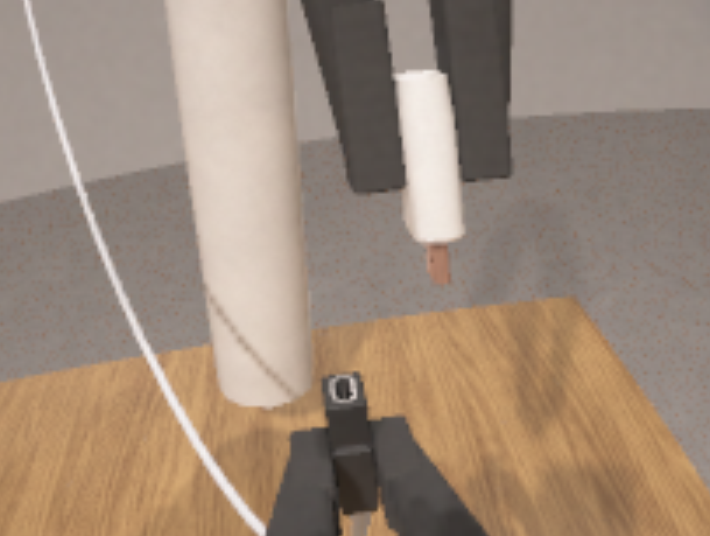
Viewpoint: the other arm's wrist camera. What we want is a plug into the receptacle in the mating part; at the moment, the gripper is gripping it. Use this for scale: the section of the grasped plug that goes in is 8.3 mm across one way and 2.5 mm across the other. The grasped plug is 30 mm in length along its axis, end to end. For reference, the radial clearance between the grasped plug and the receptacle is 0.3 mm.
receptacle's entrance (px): [343, 388]
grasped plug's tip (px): [438, 276]
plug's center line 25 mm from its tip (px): [421, 109]
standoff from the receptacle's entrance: 25 mm
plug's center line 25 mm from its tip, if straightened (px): [421, 109]
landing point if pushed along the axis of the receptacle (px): [450, 421]
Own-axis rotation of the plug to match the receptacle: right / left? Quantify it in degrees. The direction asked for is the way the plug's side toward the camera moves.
Can't tell exactly from this view: probably between 14 deg left and 16 deg right. I'd look again from closer, or from another side.
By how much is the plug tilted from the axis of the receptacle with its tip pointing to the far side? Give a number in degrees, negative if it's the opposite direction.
0
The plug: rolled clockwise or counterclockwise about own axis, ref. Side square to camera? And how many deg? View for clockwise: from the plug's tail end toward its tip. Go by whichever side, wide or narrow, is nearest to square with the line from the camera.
Can't tell exactly from this view: somewhere between 5 deg clockwise and 25 deg counterclockwise. A closer look or another angle would help.
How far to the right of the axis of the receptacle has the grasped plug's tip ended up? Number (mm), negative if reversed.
18
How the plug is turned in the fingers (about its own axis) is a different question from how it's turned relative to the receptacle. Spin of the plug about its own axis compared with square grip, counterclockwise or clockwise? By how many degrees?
Unclear from this view: somewhere between 10 deg clockwise and 20 deg counterclockwise. I'd look again from closer, or from another side.
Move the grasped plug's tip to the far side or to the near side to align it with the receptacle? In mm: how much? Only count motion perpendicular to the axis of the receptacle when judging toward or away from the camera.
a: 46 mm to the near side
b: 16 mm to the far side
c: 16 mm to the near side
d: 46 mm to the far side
b
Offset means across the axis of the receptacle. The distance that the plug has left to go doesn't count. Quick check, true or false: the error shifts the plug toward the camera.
True
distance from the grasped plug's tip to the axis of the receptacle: 24 mm
